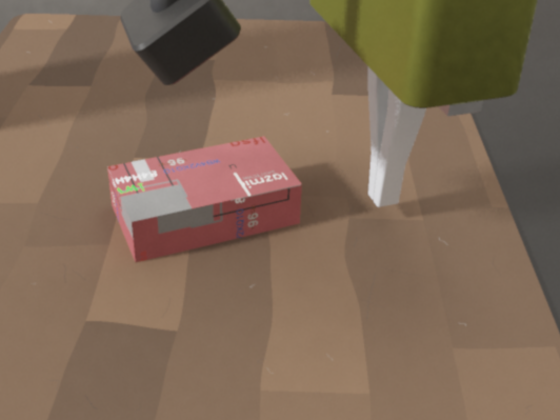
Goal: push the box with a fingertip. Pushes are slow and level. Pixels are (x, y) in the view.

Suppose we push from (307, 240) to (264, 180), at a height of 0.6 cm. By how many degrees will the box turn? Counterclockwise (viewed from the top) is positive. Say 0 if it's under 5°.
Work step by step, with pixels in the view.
In the view, it goes mostly up.
The center of mass is at (204, 195). Projected to the push's height, it's at (204, 204).
The push's line passes right of the center of mass.
Pushing up, right of the center of mass, turns it counterclockwise.
Answer: 38
